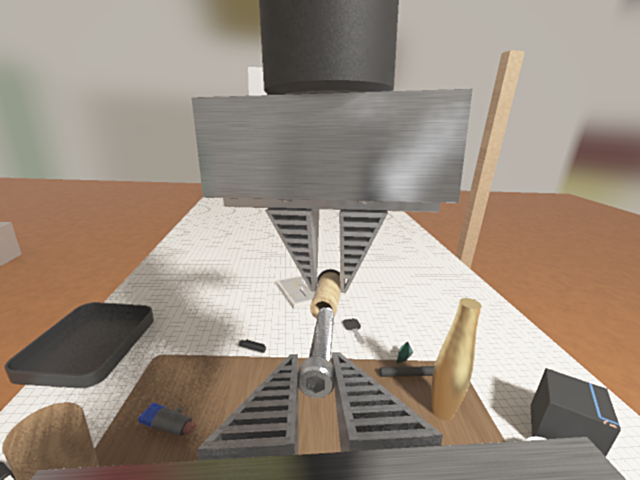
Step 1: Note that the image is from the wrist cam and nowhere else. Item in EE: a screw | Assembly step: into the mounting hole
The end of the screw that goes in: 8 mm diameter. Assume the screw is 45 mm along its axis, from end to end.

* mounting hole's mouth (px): [323, 309]
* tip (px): [326, 315]
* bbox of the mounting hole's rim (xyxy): [314, 301, 332, 317]
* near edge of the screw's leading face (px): [328, 307]
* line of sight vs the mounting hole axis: 32°
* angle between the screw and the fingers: 9°
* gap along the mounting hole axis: 5 mm
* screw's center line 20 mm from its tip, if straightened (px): [319, 341]
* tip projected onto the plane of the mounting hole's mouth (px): [327, 309]
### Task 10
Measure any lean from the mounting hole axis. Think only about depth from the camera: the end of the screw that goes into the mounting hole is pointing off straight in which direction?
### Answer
Away from the camera
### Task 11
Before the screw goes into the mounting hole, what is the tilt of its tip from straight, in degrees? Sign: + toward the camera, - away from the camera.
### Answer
-3°
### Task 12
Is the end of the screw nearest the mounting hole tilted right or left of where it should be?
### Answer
left
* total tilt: 5°
